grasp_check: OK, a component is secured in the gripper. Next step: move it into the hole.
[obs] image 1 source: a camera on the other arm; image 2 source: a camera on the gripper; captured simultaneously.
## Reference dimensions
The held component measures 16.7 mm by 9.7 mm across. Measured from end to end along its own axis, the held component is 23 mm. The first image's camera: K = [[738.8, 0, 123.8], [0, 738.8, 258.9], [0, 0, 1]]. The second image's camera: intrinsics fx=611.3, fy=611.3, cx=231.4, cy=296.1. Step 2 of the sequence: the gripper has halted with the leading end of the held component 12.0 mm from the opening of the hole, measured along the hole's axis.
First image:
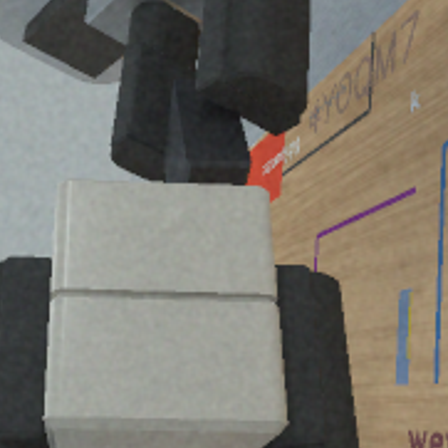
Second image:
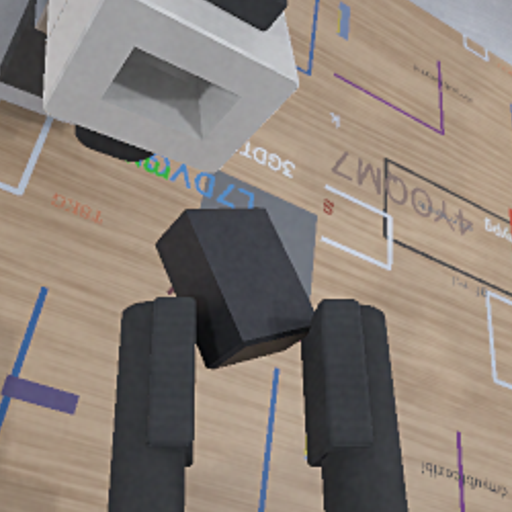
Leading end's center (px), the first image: (211,206)
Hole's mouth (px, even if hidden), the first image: (152,241)
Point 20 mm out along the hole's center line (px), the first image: (151,113)
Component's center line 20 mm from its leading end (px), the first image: (197,128)
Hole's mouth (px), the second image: (172,98)
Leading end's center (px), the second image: (209,222)
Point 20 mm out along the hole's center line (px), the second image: (180,207)
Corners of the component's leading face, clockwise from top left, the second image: (185,209), (258,207), (230,234), (158,238)
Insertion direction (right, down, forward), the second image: [-0.10, -0.88, 0.47]
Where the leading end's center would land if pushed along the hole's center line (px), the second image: (203,164)
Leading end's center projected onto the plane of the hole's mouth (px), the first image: (214,279)

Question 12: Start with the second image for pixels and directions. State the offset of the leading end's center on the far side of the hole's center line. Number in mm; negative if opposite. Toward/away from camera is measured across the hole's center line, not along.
15.4

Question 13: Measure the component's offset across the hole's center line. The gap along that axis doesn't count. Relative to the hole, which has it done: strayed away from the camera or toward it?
away

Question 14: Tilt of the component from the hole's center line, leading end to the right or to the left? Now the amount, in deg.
Left, 17 deg

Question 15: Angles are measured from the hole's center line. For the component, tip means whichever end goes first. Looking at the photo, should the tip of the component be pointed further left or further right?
It should be pointed further right.

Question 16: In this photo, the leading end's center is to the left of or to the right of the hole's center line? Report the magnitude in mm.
Right, 4.0 mm

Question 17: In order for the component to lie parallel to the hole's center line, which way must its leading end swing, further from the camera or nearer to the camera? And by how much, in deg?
Further, 10 deg

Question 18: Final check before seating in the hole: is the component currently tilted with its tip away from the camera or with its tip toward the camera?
It is tilted with its tip 10° toward the camera.

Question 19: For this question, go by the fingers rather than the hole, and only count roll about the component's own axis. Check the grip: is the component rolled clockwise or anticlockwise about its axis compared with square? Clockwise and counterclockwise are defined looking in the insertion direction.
Clockwise
